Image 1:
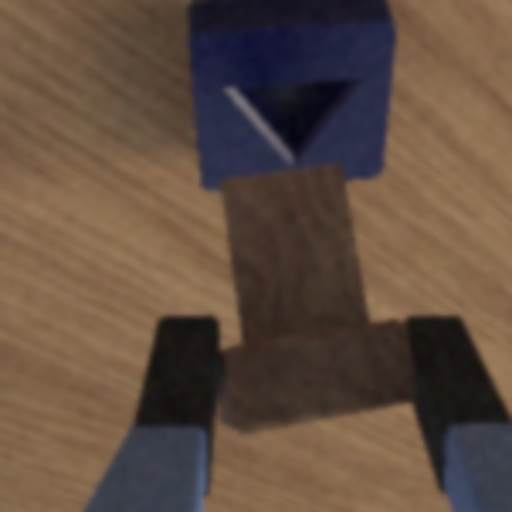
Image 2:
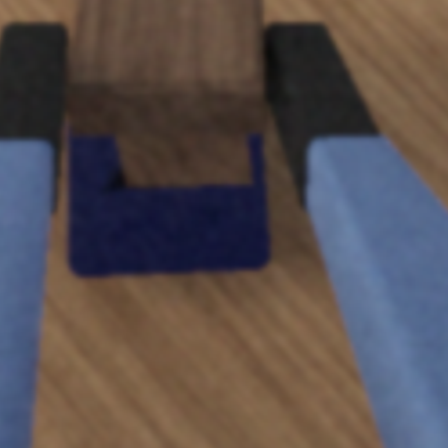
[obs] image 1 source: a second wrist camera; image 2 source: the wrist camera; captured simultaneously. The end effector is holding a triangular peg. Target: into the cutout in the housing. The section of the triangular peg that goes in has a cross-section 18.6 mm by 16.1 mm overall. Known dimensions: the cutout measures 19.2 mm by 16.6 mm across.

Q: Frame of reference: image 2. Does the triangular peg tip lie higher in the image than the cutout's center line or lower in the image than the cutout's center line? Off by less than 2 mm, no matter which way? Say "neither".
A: neither
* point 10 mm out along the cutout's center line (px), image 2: (163, 152)
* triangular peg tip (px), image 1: (276, 178)
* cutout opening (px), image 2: (165, 151)
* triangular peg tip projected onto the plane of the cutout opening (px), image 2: (191, 150)
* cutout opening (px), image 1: (293, 113)
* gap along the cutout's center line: 14.4 mm
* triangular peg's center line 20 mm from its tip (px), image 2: (177, 72)
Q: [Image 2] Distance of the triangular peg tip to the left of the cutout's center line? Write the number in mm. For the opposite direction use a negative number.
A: -4.3
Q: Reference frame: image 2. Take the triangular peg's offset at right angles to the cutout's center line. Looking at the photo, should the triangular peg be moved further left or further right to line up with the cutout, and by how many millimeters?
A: Further left, 4.3 mm
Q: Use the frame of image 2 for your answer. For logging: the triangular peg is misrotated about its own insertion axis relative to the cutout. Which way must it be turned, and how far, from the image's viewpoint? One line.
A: counterclockwise 3 degrees
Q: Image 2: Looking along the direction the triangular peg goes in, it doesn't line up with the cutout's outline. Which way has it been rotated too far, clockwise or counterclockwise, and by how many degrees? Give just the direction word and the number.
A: clockwise 3
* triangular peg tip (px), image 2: (190, 151)
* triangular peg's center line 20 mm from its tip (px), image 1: (297, 311)
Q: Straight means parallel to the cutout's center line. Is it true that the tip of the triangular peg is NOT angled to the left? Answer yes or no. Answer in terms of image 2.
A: yes
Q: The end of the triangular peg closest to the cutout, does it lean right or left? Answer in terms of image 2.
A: It leans right.
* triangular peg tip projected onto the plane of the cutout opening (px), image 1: (268, 115)
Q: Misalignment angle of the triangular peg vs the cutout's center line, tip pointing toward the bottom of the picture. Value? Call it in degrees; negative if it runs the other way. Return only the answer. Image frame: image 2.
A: 32
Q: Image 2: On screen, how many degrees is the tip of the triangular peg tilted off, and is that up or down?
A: 32°, down
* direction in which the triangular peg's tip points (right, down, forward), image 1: [-0.16, -0.94, 0.30]
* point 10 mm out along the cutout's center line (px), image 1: (301, 156)
